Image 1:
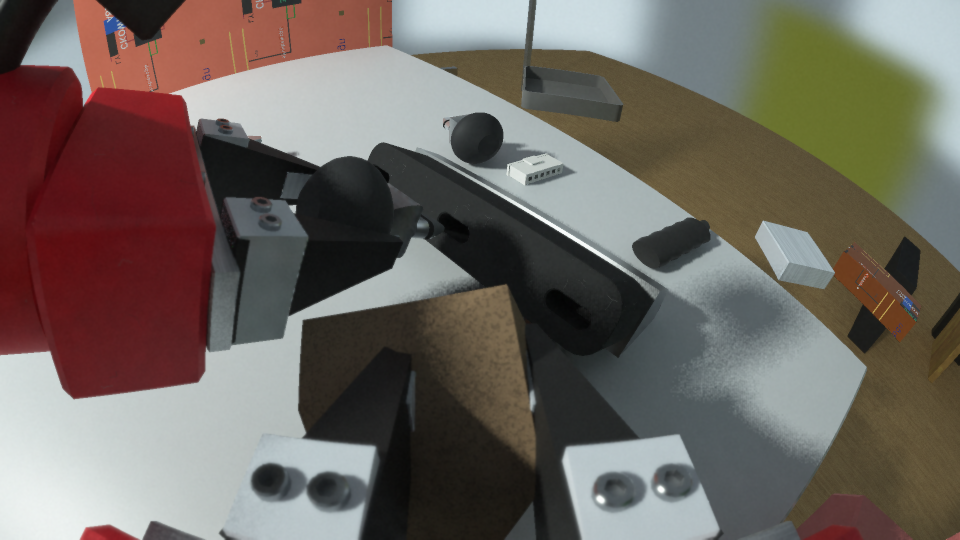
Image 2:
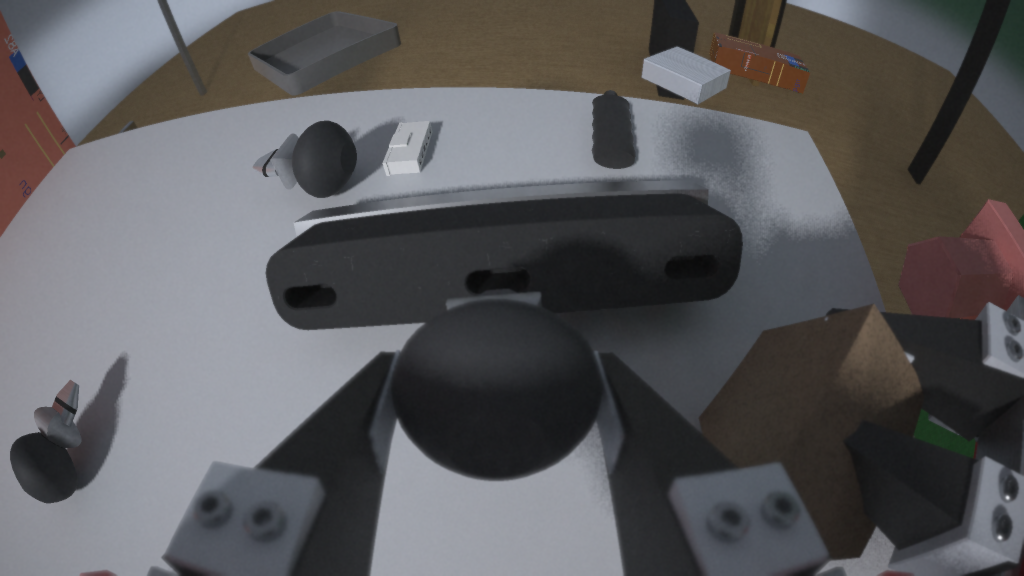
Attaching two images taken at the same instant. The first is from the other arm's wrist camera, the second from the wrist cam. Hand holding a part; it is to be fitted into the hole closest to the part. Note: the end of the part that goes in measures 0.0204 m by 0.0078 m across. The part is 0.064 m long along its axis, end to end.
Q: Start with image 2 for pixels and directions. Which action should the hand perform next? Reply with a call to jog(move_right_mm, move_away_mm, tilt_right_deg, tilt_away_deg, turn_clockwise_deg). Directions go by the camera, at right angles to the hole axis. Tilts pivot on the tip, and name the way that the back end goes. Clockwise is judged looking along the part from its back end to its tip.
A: jog(0.0, -0.2, 0, 0, 0)
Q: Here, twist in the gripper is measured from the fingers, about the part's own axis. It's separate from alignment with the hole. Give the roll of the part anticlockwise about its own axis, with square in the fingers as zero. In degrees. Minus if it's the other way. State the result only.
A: 5.3
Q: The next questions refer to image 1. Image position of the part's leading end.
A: (437, 225)
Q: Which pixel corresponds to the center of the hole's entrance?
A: (452, 227)
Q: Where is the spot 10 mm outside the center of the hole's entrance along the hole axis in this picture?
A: (437, 225)
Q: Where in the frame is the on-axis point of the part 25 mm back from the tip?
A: (393, 219)
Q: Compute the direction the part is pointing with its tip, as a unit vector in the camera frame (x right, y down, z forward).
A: [0.61, 0.02, 0.79]
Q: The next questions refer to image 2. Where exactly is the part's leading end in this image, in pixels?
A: (498, 294)
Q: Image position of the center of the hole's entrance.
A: (498, 281)
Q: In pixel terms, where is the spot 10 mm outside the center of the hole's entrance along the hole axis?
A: (497, 294)
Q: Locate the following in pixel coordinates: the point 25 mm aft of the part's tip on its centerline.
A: (497, 336)
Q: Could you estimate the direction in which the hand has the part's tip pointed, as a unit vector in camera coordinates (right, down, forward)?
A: [-0.01, -0.42, 0.91]
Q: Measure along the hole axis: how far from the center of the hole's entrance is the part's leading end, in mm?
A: 10 mm
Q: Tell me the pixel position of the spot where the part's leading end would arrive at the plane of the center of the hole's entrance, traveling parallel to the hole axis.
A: (498, 282)
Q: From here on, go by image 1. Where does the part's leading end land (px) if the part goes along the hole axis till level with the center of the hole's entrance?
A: (452, 228)
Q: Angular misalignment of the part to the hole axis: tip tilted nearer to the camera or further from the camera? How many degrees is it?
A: 0.0 degrees
